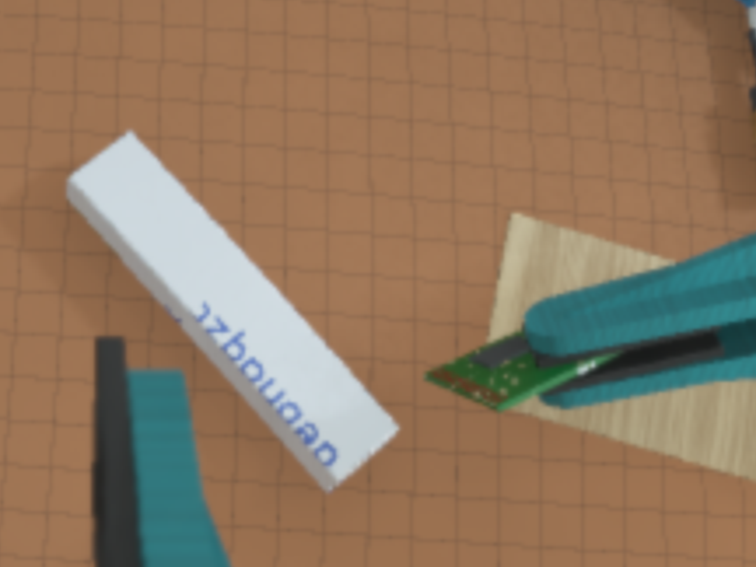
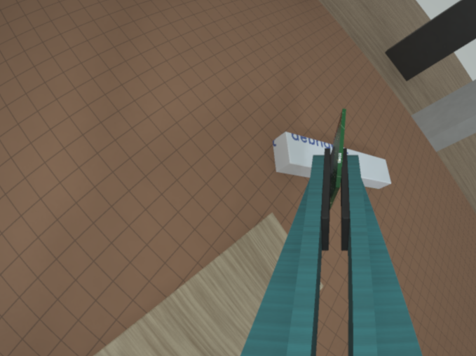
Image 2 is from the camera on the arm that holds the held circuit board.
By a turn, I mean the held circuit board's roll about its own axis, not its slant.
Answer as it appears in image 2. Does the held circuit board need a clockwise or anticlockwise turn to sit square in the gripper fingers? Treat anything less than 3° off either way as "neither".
Anticlockwise

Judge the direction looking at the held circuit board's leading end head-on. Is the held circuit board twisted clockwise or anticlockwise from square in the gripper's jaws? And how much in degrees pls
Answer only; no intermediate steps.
Anticlockwise, 9°

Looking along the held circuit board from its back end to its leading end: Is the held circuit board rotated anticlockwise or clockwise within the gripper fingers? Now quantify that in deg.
Clockwise, 9°

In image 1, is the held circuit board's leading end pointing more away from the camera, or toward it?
Toward

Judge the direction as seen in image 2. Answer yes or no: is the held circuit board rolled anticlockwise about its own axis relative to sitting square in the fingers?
No
